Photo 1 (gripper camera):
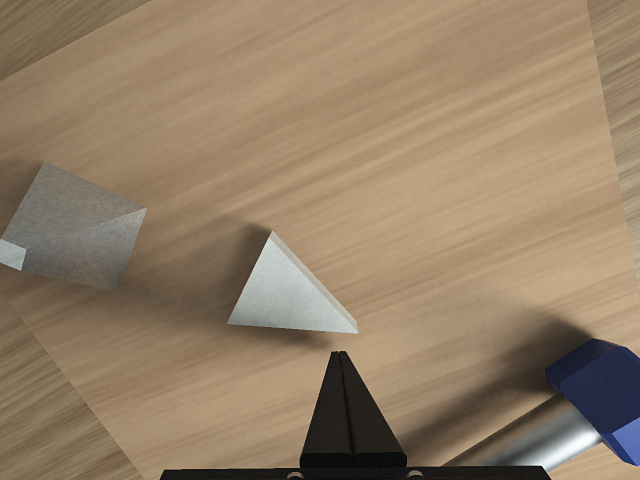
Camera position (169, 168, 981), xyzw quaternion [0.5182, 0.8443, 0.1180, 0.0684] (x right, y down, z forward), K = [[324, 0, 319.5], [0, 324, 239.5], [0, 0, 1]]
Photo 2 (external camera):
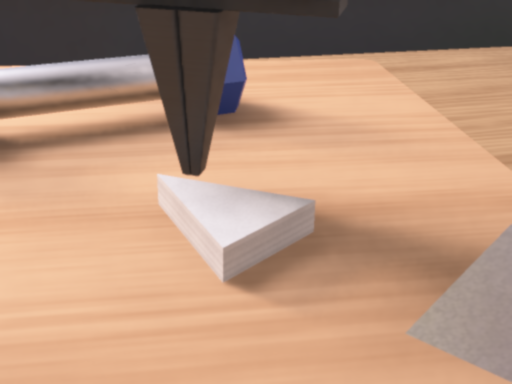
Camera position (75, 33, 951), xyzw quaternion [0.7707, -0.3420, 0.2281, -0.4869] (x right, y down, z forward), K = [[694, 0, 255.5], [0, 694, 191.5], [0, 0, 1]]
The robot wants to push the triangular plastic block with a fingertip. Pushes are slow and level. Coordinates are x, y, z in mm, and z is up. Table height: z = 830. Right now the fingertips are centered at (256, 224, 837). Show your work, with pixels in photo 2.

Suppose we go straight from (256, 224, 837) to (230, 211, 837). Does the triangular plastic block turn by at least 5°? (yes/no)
Center of mass: (230, 220)
Path: (194, 173) to (168, 203)
Looking along the push, its line passes 26 mm right of the center of mass.
Pushing on the right turns it counterclockwise.
Answer: yes
